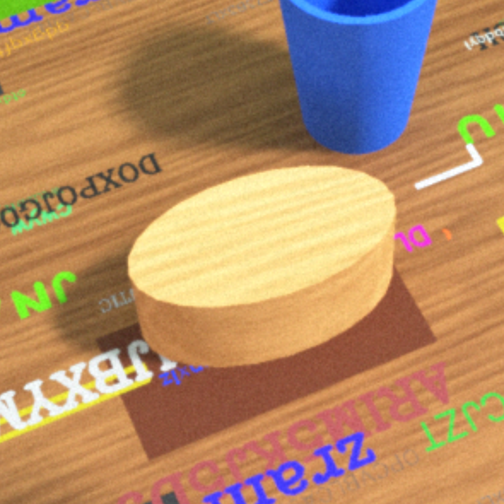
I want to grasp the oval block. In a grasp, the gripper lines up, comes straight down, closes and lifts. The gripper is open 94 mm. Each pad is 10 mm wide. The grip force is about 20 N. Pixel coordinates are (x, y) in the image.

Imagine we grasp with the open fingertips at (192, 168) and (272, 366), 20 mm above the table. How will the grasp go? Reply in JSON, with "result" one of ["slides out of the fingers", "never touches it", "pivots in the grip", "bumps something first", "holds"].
{"result": "holds"}
